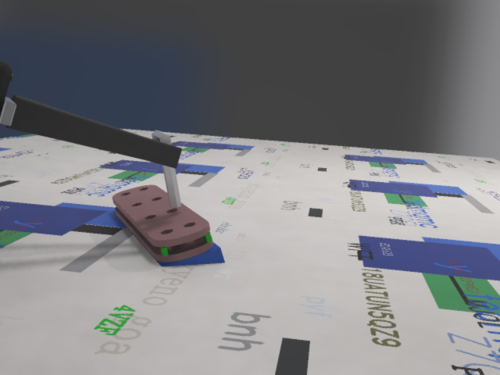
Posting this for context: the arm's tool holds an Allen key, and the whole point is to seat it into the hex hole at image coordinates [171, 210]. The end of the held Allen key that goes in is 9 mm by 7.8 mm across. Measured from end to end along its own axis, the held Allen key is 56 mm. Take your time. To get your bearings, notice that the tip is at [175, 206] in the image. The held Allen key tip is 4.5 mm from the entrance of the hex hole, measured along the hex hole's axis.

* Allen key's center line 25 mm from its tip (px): [170, 174]
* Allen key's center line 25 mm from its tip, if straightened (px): [168, 174]
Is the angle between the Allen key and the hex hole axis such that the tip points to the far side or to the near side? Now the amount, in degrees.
1 deg to the far side
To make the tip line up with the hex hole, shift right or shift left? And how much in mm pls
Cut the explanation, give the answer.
3.6 mm left
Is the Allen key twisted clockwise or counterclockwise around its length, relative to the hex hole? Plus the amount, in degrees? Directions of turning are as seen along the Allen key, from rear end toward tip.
Hard to tell from this view: somewhere between 24 deg clockwise and 14 deg counterclockwise. A closer look or another angle would help.
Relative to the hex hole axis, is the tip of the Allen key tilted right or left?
left
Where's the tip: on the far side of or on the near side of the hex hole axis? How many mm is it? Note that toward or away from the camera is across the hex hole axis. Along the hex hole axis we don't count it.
Can't tell exactly from this view: probably between 17.0 mm to the near side and 5.0 mm to the near side. I'd look again from closer, or from another side.
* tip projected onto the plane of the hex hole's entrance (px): [177, 212]
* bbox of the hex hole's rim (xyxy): [165, 208, 177, 212]
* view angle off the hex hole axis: 74 deg
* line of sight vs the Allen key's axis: 73 deg
